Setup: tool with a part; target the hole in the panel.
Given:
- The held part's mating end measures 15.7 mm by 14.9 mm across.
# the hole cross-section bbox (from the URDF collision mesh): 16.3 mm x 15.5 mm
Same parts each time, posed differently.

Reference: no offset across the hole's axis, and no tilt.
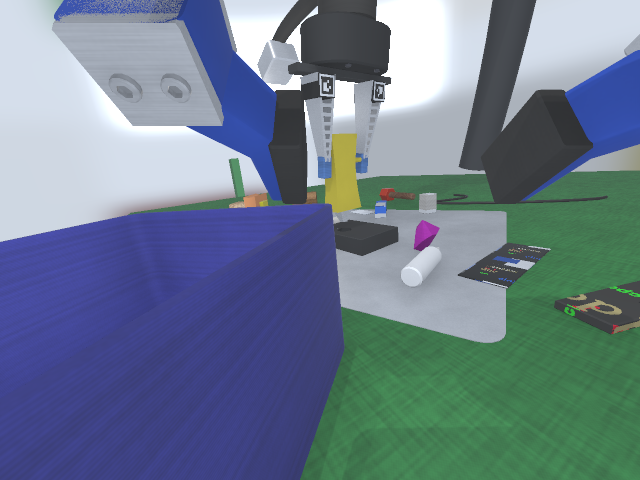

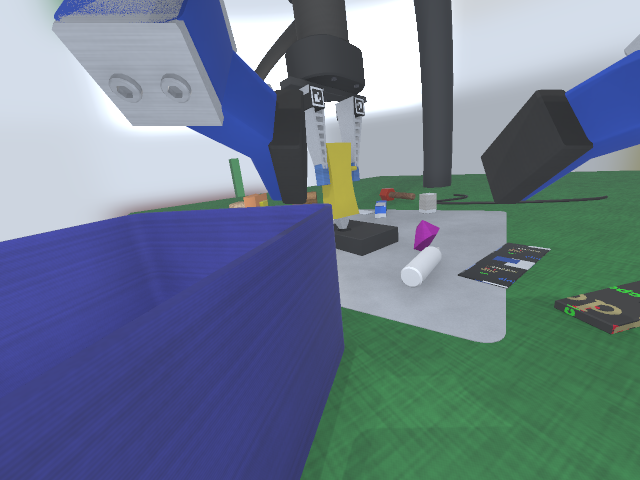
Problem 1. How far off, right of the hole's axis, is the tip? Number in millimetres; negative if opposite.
-1

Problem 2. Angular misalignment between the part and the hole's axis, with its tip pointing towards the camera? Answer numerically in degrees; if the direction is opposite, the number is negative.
5.3

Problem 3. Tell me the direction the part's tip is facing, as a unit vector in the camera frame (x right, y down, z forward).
[0.15, 0.97, 0.18]

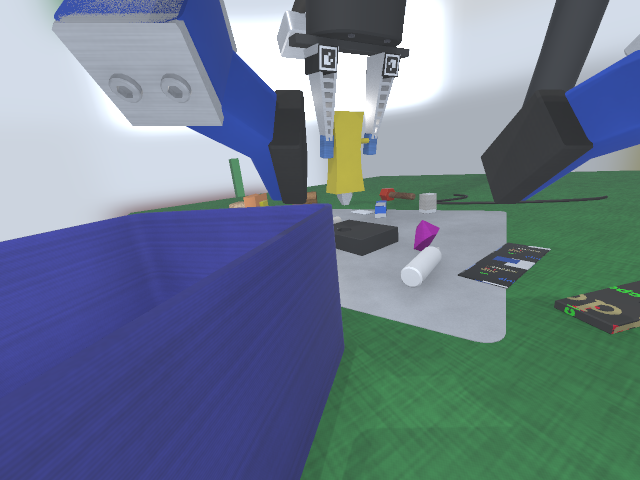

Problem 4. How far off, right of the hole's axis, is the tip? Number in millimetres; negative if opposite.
3

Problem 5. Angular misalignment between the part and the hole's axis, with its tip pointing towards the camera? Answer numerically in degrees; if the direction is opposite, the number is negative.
-0.7

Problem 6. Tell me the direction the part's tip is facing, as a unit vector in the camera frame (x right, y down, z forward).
[0.06, 0.95, 0.29]

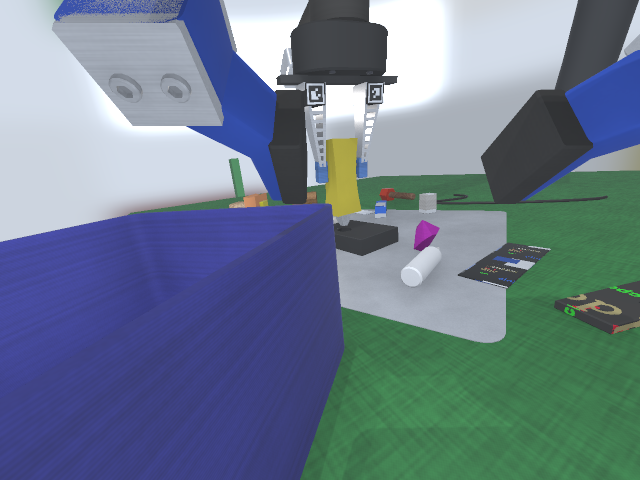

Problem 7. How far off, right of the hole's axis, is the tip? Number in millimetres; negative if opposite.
0

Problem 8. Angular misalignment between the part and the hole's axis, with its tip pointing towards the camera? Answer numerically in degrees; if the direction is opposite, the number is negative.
0.2

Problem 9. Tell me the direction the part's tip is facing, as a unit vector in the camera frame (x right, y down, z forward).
[0.10, 0.96, 0.27]
